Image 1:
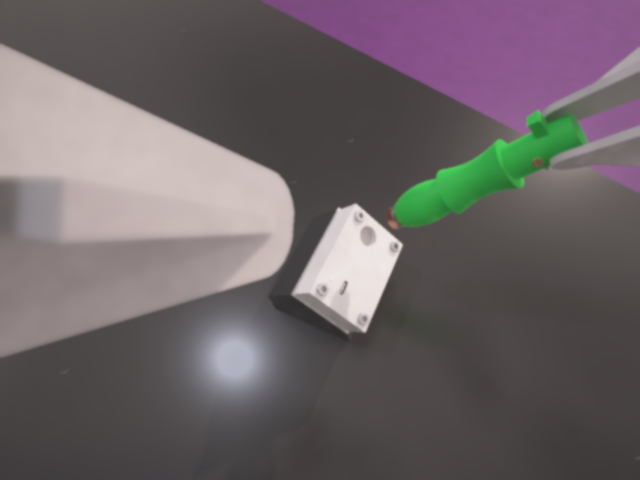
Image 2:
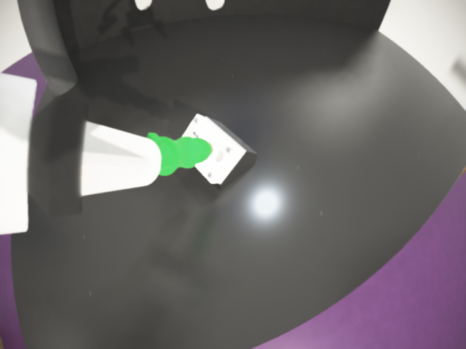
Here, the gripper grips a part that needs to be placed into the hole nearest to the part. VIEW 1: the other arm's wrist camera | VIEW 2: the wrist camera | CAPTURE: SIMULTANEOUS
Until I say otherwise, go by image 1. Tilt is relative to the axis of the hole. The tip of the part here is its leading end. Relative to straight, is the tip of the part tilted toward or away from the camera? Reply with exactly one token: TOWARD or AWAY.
TOWARD
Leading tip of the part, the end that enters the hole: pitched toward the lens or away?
Toward the lens
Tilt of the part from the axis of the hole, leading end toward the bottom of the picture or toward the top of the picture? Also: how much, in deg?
8 degrees down
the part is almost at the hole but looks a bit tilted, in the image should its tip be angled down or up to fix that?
its tip should be angled up.
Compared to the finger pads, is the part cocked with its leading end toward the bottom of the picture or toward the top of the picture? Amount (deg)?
10 degrees down
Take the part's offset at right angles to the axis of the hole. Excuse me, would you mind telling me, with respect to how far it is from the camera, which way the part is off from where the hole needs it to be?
Too near the camera
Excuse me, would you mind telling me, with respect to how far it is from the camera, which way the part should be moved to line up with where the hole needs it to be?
Farther from the camera
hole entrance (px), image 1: (368, 236)
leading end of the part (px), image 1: (393, 218)
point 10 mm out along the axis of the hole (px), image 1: (379, 233)
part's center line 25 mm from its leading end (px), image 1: (432, 200)
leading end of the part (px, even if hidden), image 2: (207, 148)
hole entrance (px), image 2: (218, 155)
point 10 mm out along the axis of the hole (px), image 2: (212, 154)
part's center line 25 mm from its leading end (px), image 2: (193, 151)
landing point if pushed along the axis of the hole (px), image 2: (223, 151)
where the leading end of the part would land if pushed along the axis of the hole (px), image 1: (362, 227)
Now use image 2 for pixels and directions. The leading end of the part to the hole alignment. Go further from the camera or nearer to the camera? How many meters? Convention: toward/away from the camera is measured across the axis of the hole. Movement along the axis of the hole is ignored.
0.0045 m further
